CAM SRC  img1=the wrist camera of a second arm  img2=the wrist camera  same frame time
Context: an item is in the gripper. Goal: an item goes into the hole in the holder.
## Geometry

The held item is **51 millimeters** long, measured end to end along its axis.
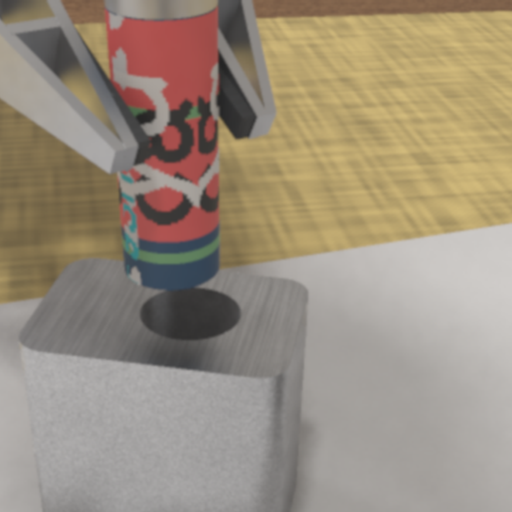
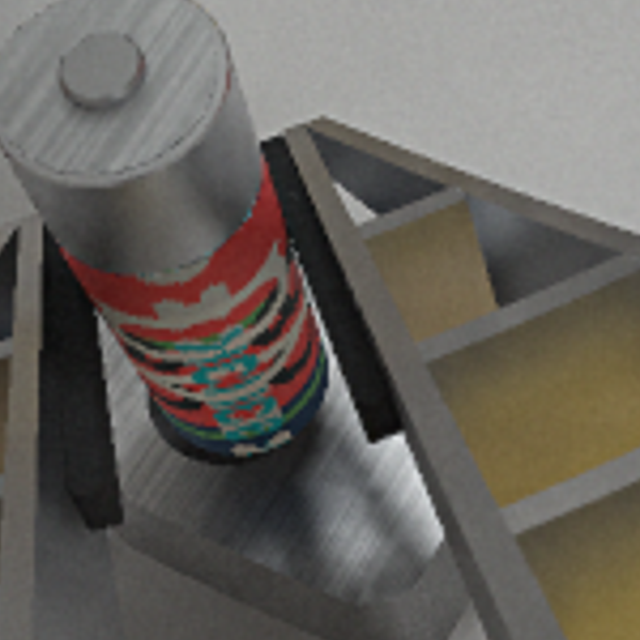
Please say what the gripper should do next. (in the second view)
Move the item 1.1 mm left and 2.7 mm farther from the camera. Then slide it straight in.
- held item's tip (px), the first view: (172, 268)
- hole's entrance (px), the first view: (190, 312)
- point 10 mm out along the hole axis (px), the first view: (189, 254)
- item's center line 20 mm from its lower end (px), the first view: (166, 140)
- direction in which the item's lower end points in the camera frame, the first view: [-0.01, 0.81, 0.58]
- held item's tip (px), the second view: (243, 379)
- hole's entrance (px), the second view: (233, 386)
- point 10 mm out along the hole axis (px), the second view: (212, 348)
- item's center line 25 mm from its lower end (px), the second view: (188, 260)
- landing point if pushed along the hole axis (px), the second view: (257, 405)
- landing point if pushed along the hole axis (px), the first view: (173, 308)
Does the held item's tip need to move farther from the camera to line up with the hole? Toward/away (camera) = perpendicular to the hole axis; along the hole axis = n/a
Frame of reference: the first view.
no
